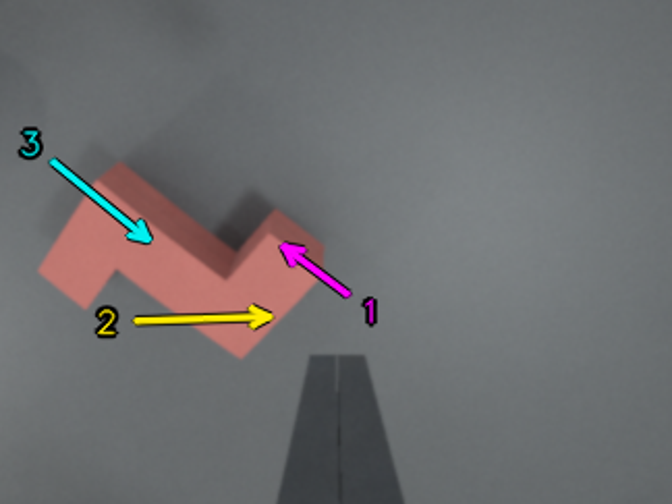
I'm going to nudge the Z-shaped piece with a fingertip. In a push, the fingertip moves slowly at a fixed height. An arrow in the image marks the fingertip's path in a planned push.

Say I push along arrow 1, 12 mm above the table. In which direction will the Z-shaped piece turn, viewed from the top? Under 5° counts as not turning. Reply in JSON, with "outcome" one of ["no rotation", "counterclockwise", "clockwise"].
{"outcome": "counterclockwise"}
